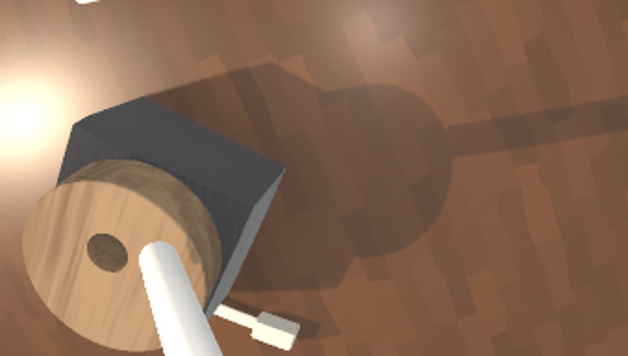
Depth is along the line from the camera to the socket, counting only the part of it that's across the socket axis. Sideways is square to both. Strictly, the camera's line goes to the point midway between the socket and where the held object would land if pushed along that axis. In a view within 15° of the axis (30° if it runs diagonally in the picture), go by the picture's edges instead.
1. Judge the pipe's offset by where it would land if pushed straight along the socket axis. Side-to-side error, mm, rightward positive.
17 mm
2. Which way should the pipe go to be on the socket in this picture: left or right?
left
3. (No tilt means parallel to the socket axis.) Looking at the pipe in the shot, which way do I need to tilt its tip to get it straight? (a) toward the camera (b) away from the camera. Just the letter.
a
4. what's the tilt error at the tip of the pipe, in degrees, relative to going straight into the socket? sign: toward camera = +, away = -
-19°
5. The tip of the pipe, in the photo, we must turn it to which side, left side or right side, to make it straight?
right
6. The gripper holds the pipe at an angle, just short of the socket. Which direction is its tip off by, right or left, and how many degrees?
Left, 20 degrees
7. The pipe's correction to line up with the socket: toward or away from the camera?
Away
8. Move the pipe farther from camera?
Yes
